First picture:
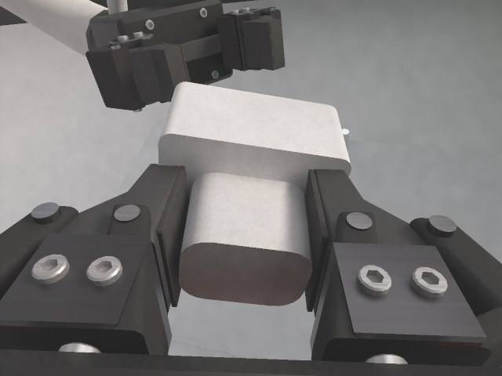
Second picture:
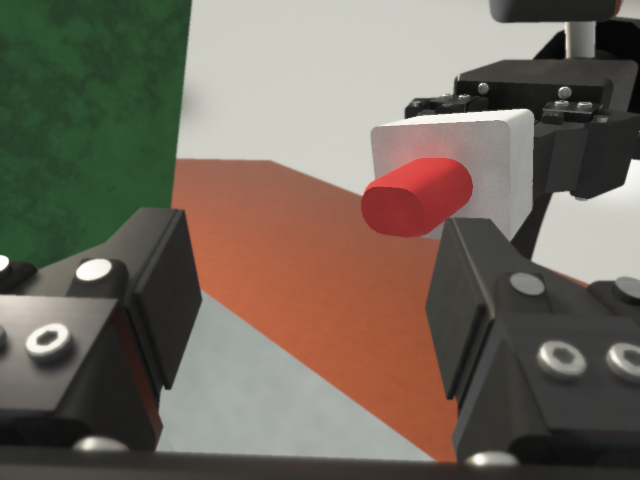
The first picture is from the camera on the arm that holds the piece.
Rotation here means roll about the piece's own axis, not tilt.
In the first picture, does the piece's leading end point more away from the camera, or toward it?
away
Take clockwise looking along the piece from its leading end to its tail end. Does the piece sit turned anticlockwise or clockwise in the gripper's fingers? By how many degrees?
8.2° anticlockwise
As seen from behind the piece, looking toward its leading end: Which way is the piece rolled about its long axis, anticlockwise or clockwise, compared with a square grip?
clockwise
